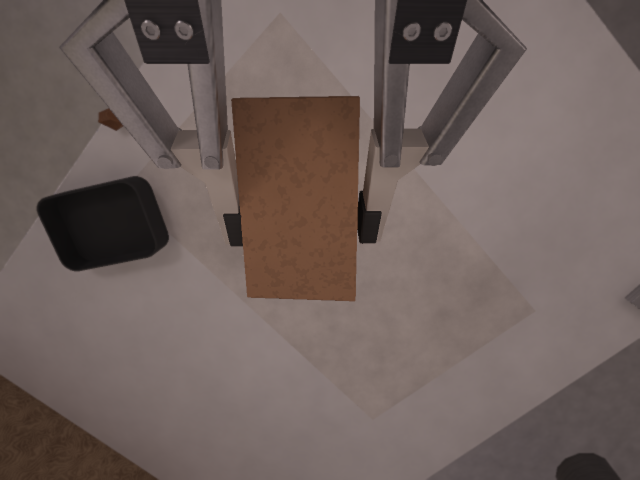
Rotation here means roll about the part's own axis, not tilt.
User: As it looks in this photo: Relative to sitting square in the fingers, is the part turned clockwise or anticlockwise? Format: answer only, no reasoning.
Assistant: clockwise

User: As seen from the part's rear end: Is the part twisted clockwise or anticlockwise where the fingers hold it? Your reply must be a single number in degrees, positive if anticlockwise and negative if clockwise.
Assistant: -8

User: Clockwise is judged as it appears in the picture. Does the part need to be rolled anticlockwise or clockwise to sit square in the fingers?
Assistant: anticlockwise
